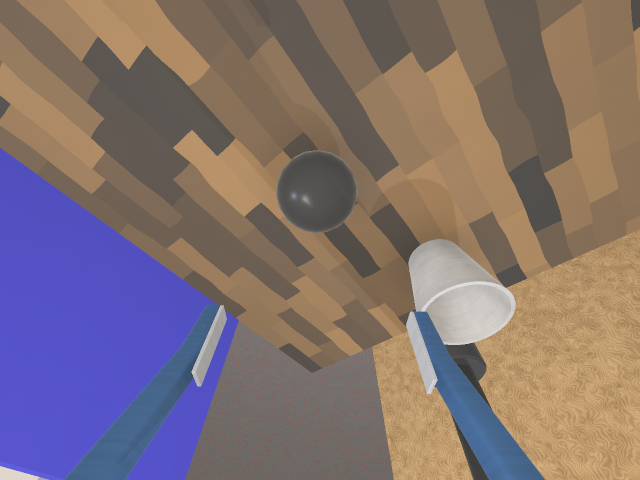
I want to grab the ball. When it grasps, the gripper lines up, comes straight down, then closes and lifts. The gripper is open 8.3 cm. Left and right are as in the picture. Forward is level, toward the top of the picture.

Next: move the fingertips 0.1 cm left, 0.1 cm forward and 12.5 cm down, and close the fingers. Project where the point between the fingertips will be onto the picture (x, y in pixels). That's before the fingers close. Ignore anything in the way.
[319, 198]

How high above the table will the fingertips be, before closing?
4.3 cm

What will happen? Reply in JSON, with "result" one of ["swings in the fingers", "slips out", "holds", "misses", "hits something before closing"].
{"result": "holds"}

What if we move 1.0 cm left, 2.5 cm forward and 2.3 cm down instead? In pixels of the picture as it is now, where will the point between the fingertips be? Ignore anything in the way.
[296, 241]

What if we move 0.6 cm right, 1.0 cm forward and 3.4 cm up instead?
[332, 376]

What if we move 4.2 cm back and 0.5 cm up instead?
[317, 376]

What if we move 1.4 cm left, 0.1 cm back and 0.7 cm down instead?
[288, 305]

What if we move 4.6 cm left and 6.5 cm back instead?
[239, 389]

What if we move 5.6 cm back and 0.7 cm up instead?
[317, 395]

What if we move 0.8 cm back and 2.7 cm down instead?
[318, 286]

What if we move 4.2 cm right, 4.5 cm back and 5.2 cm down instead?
[379, 302]
